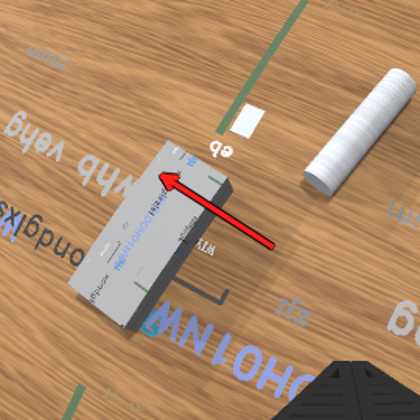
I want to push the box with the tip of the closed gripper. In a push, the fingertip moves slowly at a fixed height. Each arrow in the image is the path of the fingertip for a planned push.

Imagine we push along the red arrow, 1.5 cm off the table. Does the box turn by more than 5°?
Yes
